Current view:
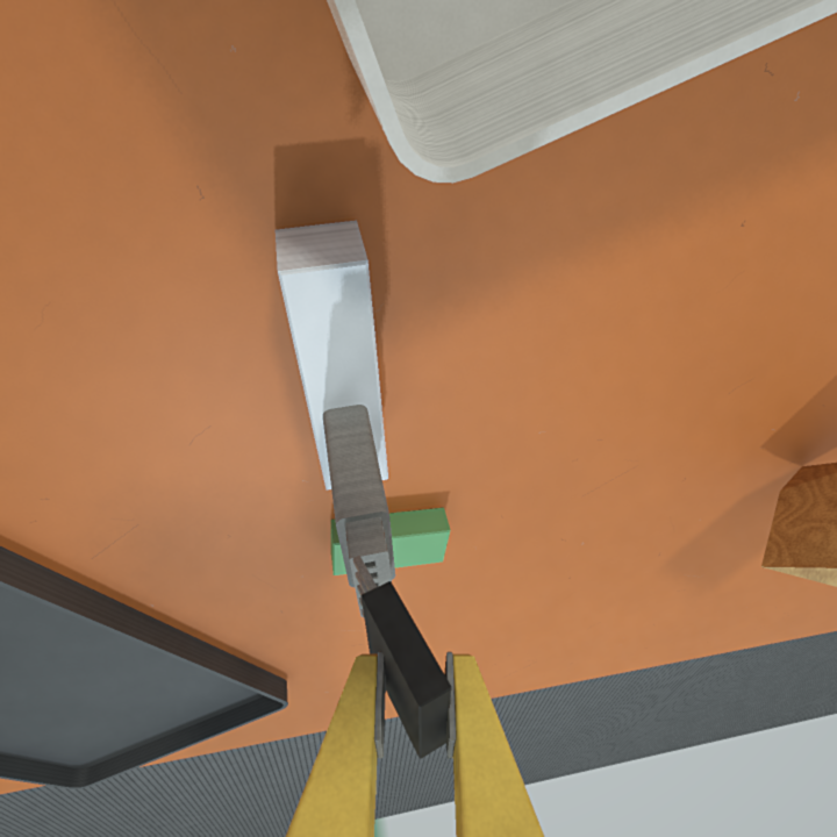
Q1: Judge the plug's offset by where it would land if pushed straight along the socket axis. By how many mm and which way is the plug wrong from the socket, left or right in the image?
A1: 2.9 mm left
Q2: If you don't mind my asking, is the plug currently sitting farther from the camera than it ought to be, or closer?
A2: closer
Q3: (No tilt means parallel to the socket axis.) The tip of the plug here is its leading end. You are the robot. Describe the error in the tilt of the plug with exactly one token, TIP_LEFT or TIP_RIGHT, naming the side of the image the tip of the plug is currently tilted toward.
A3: TIP_LEFT
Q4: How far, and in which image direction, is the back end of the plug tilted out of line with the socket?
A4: 17.1° to the right
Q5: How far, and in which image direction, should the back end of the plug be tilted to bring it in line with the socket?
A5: 17.1° to the left
